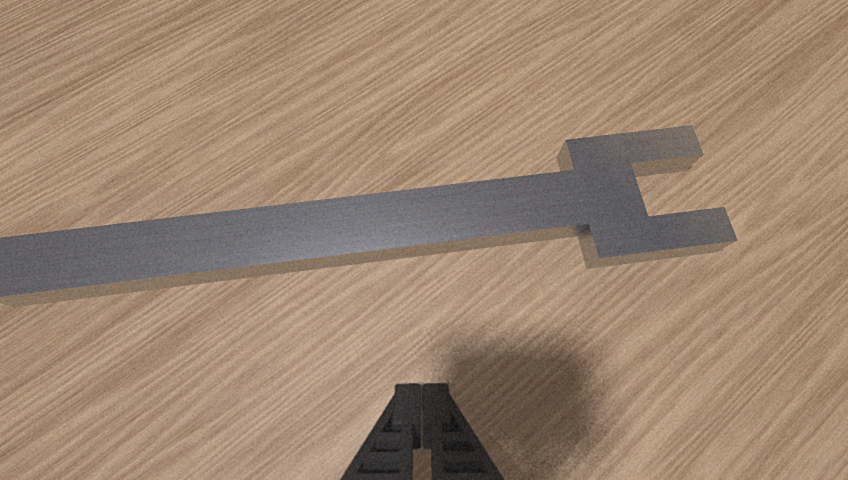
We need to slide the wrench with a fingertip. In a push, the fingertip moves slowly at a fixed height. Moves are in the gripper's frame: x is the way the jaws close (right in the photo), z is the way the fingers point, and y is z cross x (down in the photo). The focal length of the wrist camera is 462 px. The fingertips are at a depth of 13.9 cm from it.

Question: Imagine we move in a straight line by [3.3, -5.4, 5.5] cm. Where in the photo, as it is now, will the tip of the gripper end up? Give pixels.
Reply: [513, 170]

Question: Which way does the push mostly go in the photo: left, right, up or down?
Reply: up

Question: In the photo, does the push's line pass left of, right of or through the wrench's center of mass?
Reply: Right of it

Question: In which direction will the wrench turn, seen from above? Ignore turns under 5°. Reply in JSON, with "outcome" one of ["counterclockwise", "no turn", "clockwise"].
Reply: {"outcome": "counterclockwise"}
